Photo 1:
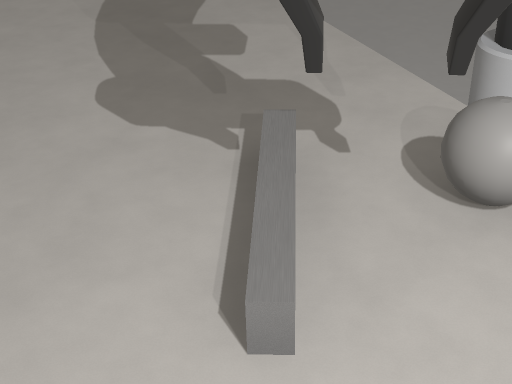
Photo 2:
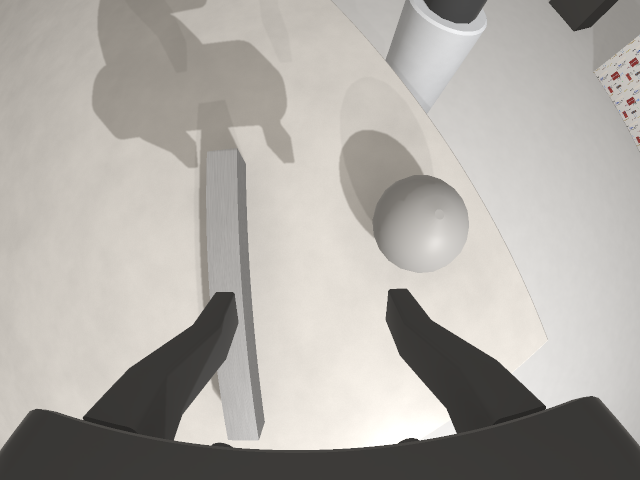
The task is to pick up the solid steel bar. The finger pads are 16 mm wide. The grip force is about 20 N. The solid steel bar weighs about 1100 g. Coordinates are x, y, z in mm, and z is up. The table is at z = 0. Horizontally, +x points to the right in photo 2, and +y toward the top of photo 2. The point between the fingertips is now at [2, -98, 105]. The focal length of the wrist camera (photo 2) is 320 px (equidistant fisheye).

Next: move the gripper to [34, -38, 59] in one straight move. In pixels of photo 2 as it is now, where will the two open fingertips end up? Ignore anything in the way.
[313, 195] and [418, 195]

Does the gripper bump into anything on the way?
Yes

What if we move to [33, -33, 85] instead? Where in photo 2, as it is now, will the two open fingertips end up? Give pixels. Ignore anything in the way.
[313, 170] and [433, 172]

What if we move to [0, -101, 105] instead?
[233, 315] and [383, 313]

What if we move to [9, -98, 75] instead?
[264, 303] and [387, 300]

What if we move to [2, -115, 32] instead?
[263, 325] and [360, 323]

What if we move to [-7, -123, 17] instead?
[254, 332] and [344, 331]

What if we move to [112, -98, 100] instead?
[481, 302] and [569, 291]

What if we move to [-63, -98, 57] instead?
[153, 296] and [251, 298]

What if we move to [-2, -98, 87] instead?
[237, 304] and [370, 302]
